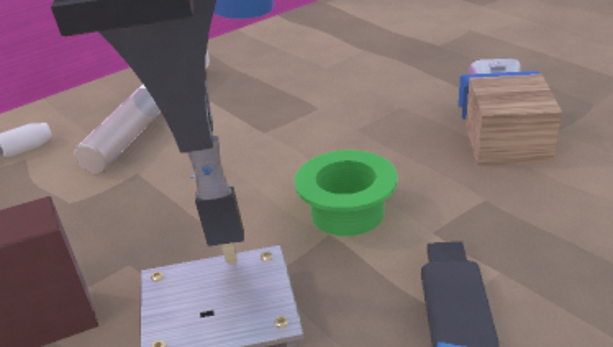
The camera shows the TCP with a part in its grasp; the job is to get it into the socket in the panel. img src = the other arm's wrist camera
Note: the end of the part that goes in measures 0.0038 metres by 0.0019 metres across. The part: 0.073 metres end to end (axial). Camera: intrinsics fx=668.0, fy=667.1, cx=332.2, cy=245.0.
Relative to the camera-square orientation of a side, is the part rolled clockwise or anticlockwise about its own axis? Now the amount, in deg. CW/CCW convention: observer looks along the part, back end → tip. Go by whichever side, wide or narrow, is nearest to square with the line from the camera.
Unclear from this view: probably between 26 degrees clockwise and 18 degrees anticlockwise. I'd look again from closer, or from another side.
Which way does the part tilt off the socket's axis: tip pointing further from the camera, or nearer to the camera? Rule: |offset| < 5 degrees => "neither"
neither
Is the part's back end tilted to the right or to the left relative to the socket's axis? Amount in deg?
Left, 2 degrees
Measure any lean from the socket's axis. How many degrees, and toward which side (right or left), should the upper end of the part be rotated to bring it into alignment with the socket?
2° to the right
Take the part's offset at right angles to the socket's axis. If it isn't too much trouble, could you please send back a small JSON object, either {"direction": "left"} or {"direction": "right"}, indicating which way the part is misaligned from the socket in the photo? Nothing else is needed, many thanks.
{"direction": "right"}
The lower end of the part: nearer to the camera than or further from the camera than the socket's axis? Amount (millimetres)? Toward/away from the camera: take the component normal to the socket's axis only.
Further, 19.7 mm
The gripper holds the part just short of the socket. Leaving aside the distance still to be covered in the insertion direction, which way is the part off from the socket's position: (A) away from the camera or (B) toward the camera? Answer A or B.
A
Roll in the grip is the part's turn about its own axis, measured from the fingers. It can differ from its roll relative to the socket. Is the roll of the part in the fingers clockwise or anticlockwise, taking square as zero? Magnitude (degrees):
Unclear from this view: somewhere between 19 degrees clockwise and 25 degrees anticlockwise. I'd look again from closer, or from another side.
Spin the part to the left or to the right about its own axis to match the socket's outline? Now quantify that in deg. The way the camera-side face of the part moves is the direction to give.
Can't tell exactly from this view: probably between 28 degrees left and 16 degrees right. I'd look again from closer, or from another side.
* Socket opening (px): (207, 314)
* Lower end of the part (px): (232, 263)
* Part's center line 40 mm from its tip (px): (205, 159)
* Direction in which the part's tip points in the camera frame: [0.10, 0.76, 0.64]
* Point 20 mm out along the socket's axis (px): (194, 263)
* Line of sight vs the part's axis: 50 degrees
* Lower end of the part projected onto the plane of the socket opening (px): (232, 265)
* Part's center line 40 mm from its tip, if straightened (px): (210, 158)
